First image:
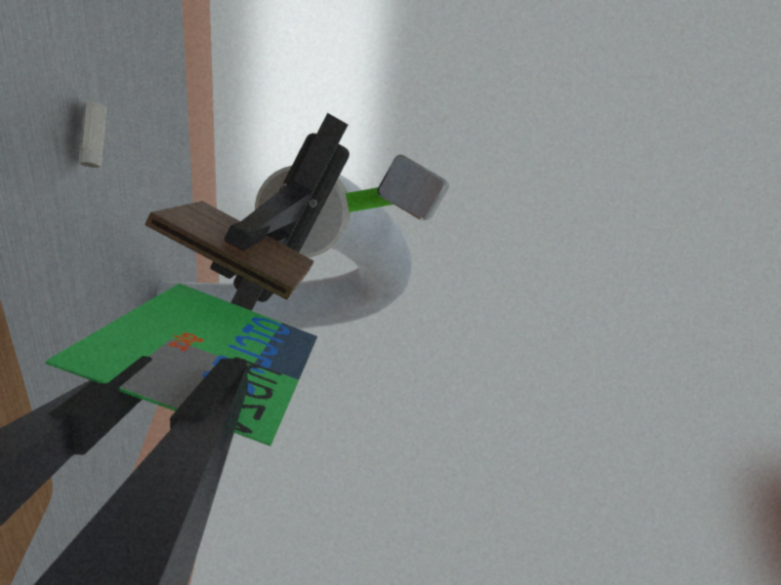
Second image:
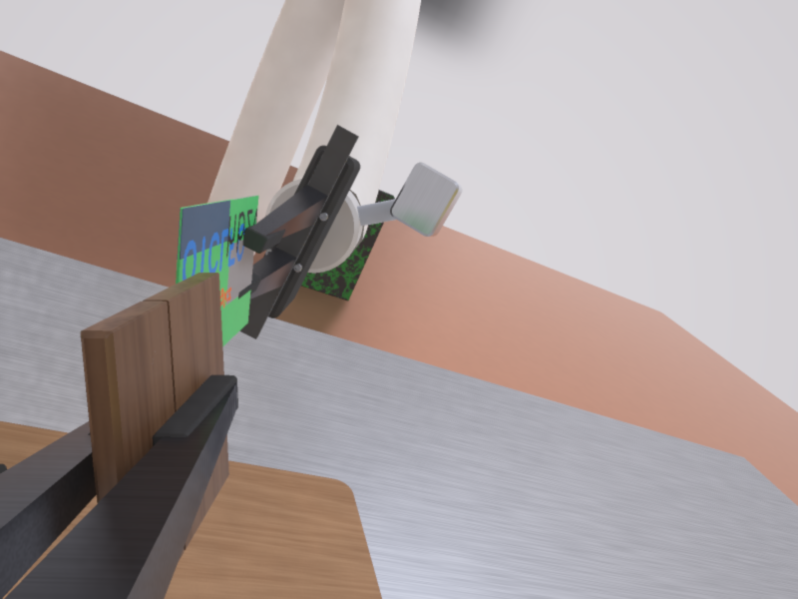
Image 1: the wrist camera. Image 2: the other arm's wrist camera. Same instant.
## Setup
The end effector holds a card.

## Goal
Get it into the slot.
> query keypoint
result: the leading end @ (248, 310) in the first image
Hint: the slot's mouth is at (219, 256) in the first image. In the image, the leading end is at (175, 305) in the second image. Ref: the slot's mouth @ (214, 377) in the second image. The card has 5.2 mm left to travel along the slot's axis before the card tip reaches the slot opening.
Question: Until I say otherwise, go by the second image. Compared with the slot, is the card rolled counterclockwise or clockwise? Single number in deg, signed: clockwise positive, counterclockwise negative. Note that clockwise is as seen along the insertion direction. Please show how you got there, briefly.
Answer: Across its leading end, its midline runs from (170, 391) to (181, 213)
Matched to the slot, that would run from (181, 392) to (169, 212)
So it's rolled about 7° counterclockwise
So: -7

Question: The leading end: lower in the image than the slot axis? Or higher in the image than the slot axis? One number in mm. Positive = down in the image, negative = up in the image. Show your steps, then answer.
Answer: Leading end at (175, 305), slot at (214, 377)
Gap along the axis ≈ 5.2 mm
Pushed straight in, it lands at (168, 309)
Its miss has a component of 68.1 px up in the image
Scale that way ≈ 3.54 px/mm
Offset = 68.1 / 3.54 = 19.2 mm
So: -19.2

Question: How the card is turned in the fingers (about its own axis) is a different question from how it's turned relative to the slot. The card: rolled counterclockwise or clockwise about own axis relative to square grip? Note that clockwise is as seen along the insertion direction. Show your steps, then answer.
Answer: Across its leading end, its midline runs from (170, 391) to (181, 213)
Square in the fingers, that would run from (139, 381) to (213, 223)
So it's rolled about 20° clockwise
So: Clockwise

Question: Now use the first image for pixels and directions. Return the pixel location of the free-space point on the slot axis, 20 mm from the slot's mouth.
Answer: (202, 266)

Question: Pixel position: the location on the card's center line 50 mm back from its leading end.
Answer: (207, 354)

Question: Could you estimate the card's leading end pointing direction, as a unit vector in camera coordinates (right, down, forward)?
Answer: [0.01, -0.22, 0.98]

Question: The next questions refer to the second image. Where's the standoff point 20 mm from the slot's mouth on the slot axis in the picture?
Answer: (234, 355)

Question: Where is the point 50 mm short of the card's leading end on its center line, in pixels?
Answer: (227, 274)

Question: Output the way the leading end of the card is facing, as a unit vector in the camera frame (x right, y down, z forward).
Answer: [-0.01, 0.21, -0.98]

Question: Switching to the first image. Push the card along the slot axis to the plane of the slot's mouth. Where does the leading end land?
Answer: (252, 307)
